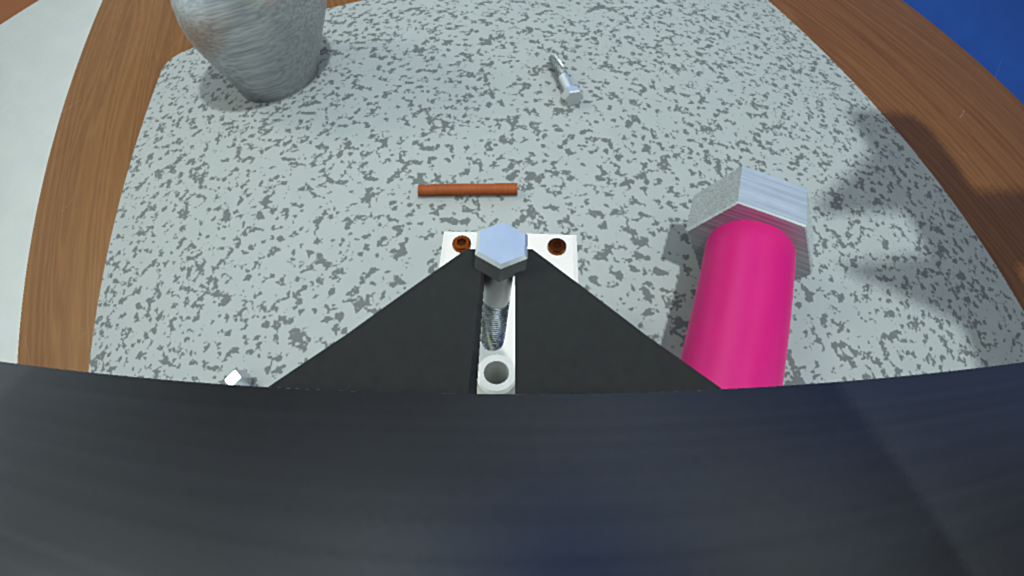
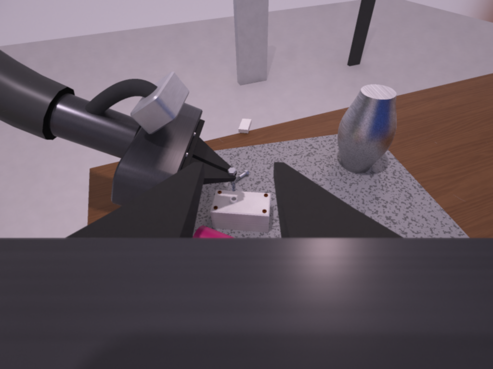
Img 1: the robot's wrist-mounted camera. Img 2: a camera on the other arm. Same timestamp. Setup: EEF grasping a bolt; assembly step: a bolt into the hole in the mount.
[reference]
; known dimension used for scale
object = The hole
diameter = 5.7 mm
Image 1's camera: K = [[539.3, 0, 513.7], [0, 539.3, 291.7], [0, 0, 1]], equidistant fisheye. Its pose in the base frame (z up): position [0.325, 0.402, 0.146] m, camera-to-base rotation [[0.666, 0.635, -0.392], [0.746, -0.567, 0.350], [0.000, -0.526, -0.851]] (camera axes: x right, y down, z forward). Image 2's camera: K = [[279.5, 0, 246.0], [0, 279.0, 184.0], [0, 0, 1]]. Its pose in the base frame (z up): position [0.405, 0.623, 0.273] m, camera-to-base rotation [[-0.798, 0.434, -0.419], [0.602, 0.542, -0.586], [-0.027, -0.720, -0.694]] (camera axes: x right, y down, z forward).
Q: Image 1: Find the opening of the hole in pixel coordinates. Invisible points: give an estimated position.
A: (496, 372)

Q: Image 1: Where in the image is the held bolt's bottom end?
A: (492, 340)

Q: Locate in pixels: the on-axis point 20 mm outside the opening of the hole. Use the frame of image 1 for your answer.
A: (493, 331)

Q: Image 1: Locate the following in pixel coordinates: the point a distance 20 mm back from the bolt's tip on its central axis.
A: (497, 287)

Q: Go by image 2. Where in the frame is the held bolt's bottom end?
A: (233, 189)

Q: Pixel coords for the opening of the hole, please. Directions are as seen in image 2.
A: (233, 198)

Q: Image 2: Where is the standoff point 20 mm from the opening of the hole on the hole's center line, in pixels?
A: (232, 186)

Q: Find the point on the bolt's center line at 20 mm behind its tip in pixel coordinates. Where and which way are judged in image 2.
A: (232, 178)

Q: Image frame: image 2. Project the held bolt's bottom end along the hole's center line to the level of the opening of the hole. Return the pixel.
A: (234, 198)

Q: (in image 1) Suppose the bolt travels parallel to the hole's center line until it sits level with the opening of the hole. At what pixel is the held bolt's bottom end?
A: (494, 369)

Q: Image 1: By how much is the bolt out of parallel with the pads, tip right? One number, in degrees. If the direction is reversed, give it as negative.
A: -5

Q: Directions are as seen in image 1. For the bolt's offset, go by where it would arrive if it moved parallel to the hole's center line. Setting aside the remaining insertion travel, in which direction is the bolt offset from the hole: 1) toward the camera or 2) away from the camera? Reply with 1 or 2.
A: 2

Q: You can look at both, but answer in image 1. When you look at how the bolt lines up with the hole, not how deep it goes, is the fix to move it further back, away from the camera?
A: No

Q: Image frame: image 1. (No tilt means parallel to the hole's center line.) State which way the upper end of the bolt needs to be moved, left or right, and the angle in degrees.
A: Left, 5 degrees
